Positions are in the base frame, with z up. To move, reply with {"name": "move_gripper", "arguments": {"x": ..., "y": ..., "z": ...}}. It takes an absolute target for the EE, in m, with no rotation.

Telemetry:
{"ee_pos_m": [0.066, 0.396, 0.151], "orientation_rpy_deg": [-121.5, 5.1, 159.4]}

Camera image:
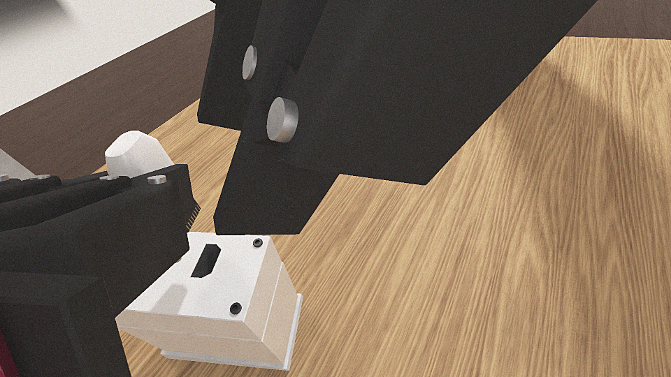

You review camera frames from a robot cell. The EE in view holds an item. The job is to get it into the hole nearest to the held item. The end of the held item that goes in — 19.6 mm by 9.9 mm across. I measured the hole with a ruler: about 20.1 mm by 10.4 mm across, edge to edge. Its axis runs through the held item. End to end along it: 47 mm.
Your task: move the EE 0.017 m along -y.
{"name": "move_gripper", "arguments": {"x": 0.066, "y": 0.379, "z": 0.151}}
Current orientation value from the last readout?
[-121.5, 5.1, 159.4]
